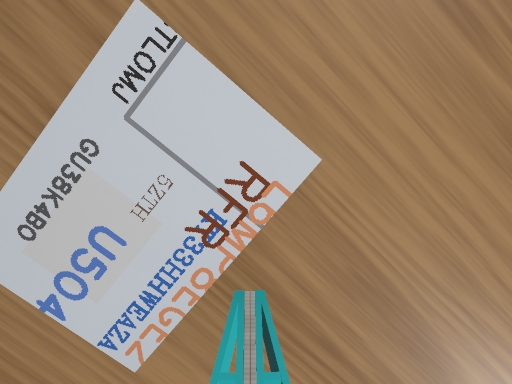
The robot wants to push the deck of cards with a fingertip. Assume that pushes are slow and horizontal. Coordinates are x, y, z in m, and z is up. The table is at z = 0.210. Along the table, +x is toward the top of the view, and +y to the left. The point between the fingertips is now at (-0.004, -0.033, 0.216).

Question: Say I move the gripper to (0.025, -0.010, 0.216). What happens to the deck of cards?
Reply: It slides along with almost no turn.
